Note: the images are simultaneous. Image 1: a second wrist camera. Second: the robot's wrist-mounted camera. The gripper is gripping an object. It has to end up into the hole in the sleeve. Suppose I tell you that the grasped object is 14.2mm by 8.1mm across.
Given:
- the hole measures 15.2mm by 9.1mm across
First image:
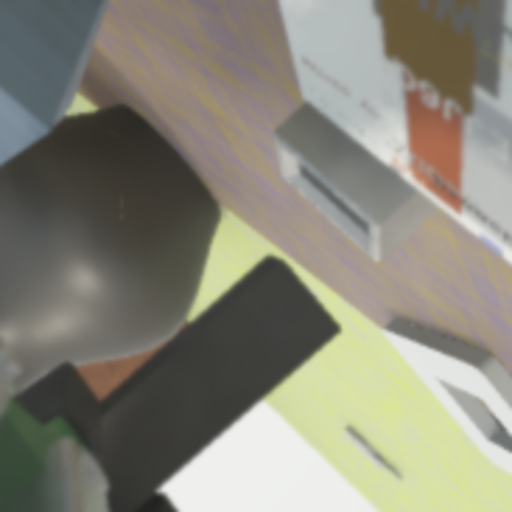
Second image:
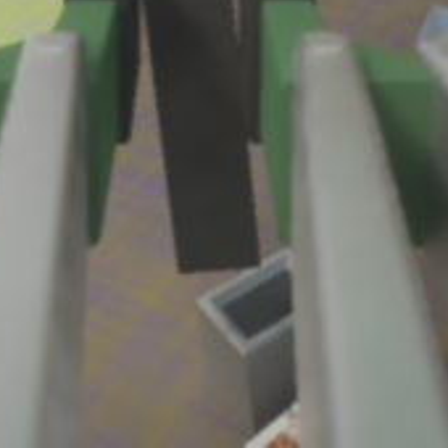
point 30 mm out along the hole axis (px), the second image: (251, 151)

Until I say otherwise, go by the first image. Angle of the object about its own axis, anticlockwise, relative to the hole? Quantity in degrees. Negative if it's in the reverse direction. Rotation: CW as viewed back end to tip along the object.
-33

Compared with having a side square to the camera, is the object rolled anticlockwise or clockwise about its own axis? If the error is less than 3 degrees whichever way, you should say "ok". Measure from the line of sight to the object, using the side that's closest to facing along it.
clockwise
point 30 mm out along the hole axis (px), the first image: (177, 333)
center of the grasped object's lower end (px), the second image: (219, 256)

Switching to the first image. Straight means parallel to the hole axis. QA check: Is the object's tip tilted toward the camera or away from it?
The tip is tilted 3° toward the camera.

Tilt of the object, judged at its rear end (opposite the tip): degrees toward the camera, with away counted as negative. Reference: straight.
-3°
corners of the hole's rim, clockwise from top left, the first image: (287, 155), (361, 221), (362, 243), (292, 180)
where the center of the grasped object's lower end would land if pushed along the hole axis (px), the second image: (226, 310)
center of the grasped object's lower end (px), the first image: (306, 289)
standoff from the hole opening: 11 mm
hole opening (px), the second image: (268, 295)
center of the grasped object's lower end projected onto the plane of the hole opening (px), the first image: (363, 238)
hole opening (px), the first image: (325, 199)
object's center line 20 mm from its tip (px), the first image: (205, 377)
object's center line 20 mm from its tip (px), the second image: (207, 154)
